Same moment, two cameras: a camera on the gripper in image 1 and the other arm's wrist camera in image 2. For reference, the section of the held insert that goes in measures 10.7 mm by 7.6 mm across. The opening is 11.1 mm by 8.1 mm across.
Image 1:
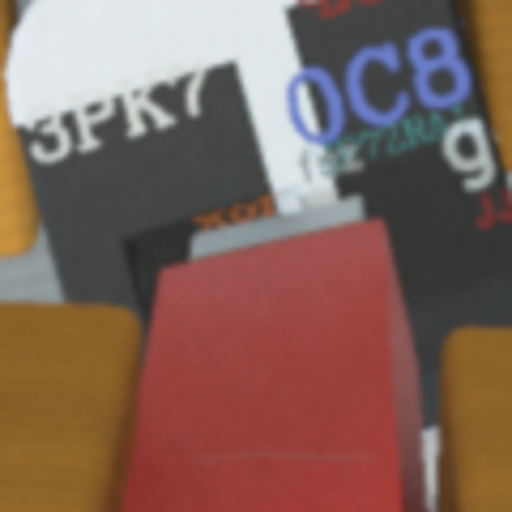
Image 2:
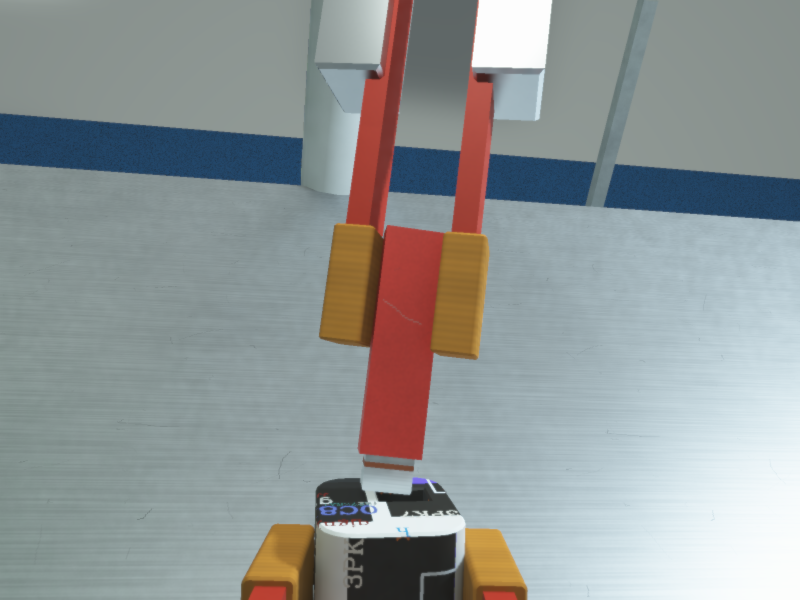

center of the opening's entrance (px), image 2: (401, 494)
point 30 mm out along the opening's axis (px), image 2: (406, 359)
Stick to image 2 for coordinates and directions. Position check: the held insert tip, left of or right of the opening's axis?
left
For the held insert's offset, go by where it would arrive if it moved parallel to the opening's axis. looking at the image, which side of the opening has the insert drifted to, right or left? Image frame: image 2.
left
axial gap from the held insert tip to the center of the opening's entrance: 1.1 mm
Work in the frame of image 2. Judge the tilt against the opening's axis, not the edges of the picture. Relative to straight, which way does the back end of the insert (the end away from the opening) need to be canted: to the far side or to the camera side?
Camera side
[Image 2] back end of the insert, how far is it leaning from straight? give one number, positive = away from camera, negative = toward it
+8°
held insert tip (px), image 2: (384, 489)
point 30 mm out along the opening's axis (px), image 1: (247, 392)
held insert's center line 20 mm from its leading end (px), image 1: (285, 396)
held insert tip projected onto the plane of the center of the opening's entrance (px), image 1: (289, 268)
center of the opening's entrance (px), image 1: (230, 280)
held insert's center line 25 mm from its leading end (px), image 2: (398, 375)
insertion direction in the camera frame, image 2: [-0.03, 1.00, 0.02]
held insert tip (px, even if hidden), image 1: (290, 271)
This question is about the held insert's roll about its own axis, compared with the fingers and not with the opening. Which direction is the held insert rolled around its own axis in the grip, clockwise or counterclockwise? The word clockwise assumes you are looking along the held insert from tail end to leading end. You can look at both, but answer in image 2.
counterclockwise
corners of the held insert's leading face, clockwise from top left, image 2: (361, 483), (405, 488), (409, 494), (362, 490)
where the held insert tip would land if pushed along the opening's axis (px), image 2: (384, 494)
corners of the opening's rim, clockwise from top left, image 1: (129, 244), (296, 191), (332, 317), (164, 370)
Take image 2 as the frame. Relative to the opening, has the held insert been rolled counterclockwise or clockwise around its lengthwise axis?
clockwise
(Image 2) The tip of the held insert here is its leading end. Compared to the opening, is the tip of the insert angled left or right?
Left.
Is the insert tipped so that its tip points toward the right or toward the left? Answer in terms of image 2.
Its tip points toward the left.
